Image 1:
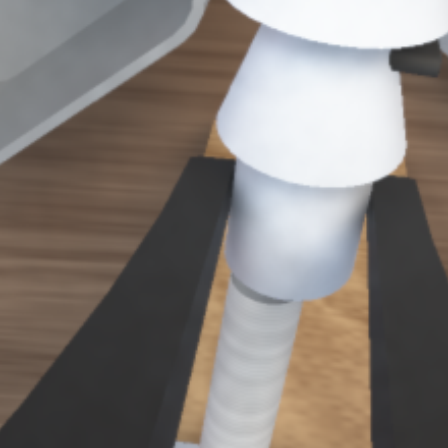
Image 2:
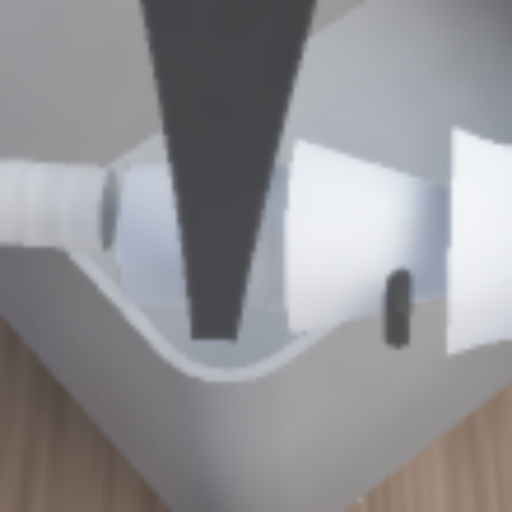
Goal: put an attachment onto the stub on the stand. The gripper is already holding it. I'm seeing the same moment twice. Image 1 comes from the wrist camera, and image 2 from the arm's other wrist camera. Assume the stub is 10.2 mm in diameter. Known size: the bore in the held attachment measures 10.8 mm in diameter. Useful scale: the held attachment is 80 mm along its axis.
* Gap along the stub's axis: 3 mm
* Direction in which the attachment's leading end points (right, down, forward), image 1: [-0.17, 0.86, 0.48]
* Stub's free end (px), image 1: (269, 277)
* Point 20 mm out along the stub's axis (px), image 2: (274, 221)
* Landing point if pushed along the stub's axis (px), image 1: (285, 273)
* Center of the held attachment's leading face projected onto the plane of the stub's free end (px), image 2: (107, 230)
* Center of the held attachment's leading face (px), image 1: (289, 256)
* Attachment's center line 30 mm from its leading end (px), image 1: (325, 55)
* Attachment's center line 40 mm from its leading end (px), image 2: (466, 242)

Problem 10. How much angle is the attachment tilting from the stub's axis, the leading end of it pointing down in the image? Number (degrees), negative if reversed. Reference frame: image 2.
2
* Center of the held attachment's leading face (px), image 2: (131, 232)
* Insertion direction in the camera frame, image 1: [-0.20, 0.87, 0.44]
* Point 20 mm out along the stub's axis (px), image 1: (295, 149)
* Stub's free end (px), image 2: (109, 209)
